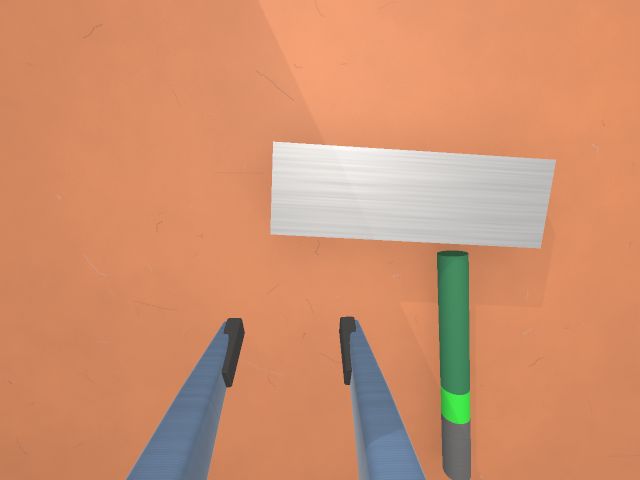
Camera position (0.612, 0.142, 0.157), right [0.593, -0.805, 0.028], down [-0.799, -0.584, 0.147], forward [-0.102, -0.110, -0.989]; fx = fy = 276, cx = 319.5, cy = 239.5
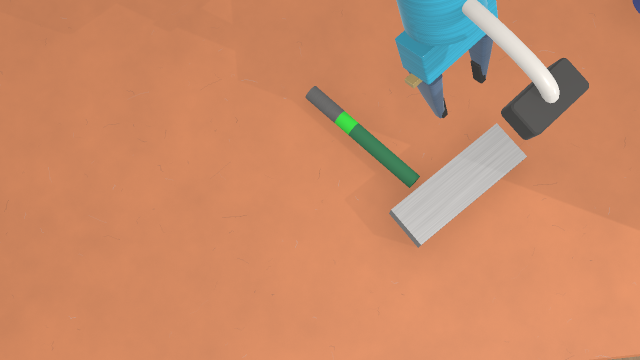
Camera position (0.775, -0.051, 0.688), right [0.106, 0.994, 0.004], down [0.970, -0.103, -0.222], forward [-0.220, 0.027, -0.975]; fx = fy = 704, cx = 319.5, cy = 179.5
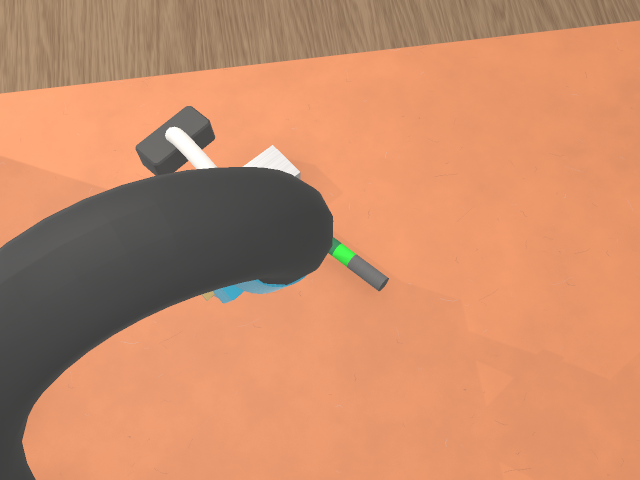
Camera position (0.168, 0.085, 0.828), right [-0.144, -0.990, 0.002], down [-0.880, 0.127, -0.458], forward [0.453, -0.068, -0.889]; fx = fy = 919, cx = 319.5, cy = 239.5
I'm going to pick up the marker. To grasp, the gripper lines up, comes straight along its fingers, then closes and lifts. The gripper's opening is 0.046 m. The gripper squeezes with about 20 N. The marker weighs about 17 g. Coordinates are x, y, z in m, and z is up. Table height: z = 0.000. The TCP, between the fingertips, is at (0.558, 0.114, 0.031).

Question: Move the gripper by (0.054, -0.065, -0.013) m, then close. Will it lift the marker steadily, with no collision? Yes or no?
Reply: No
